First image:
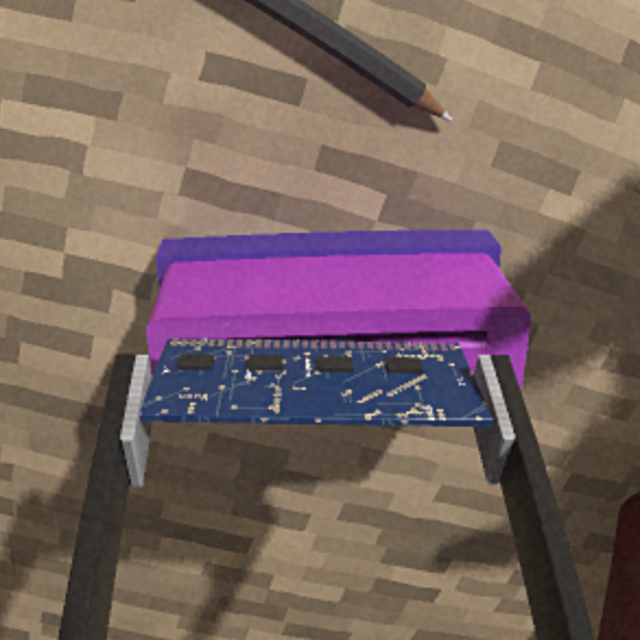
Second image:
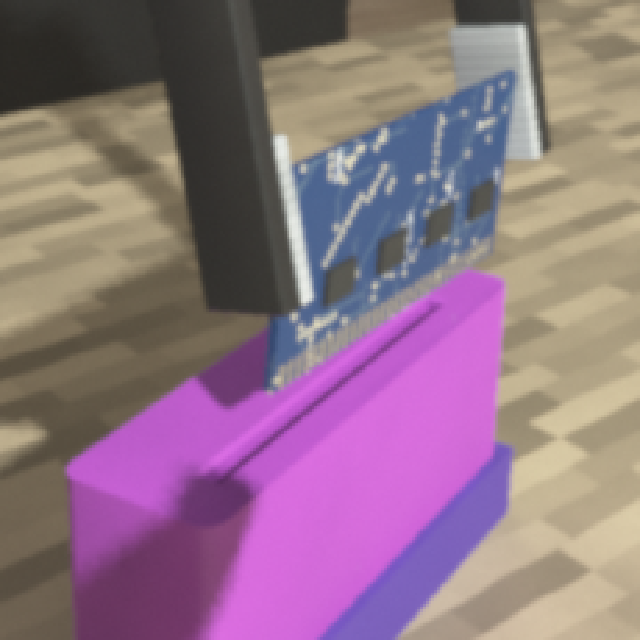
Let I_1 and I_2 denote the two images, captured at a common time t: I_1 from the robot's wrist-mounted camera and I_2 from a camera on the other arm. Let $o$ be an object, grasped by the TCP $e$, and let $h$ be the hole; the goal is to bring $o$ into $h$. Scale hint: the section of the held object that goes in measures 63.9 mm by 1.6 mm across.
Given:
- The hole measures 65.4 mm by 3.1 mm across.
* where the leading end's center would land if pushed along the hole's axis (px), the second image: (388, 361)
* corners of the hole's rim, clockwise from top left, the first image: (206, 341), (488, 332), (486, 343), (207, 353)
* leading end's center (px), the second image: (390, 315)
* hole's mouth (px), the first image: (349, 342)
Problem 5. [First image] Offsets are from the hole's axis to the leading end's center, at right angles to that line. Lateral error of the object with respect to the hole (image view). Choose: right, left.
Left
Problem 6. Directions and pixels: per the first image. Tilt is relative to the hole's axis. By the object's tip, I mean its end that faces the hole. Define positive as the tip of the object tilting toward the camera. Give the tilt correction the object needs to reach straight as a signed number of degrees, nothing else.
3
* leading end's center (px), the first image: (313, 343)
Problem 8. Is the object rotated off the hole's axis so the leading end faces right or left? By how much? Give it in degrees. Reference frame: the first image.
right, 1 degree
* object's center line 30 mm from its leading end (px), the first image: (316, 412)
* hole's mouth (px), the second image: (336, 376)
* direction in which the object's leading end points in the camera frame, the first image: [0.03, -0.46, 0.89]
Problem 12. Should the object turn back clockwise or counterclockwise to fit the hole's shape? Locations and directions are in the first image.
counterclockwise
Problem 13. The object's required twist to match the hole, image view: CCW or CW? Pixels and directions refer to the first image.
CCW
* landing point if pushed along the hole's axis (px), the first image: (311, 326)
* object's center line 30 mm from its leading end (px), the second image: (411, 134)
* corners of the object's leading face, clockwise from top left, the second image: (267, 388), (480, 253), (488, 256), (277, 392)
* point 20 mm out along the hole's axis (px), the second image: (339, 258)
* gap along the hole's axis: 8 mm
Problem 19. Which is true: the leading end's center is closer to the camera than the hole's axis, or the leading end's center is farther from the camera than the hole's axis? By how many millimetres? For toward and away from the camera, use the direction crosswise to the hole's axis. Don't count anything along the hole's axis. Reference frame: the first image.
closer, 5 mm
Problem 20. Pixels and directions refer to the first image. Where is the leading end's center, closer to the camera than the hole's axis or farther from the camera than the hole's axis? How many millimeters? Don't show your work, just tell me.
closer, 5 mm
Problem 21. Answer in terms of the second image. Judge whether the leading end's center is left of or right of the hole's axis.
right
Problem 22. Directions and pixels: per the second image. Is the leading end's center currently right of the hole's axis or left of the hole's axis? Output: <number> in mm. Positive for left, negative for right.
-8
